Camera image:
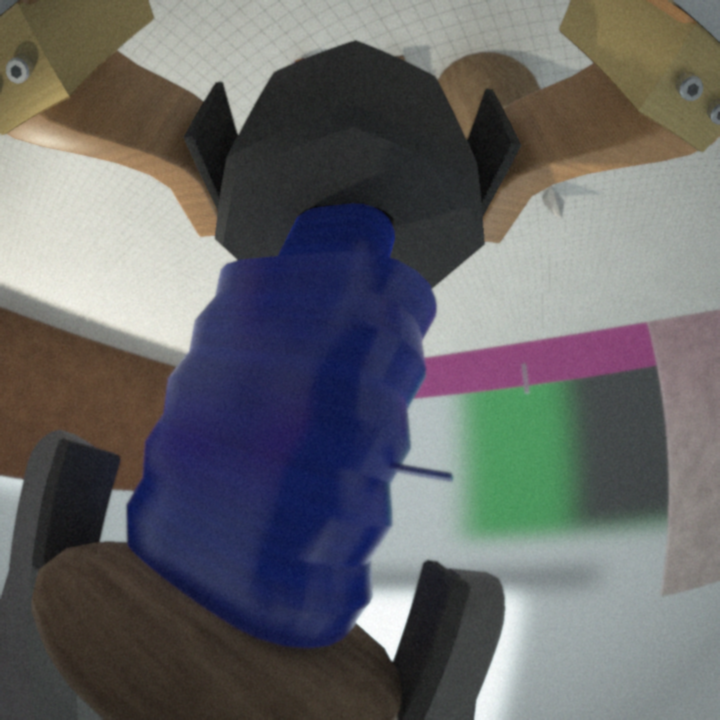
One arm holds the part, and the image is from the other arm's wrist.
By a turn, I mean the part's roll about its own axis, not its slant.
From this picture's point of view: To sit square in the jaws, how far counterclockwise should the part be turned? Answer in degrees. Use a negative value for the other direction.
-21
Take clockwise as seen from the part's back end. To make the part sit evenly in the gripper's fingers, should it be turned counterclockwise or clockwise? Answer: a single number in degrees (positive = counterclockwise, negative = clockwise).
-21
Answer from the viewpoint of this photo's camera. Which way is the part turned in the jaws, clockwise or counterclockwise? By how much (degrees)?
21° counterclockwise
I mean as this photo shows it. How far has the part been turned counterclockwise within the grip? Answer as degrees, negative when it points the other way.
21
